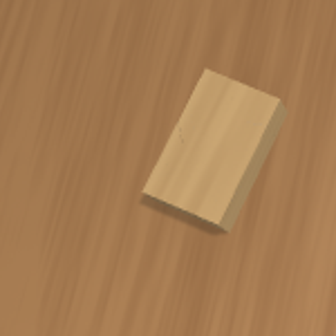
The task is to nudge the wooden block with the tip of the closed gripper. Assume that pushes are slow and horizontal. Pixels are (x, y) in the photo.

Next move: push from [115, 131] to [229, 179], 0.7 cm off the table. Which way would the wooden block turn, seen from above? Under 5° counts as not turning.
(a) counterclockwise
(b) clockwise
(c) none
a
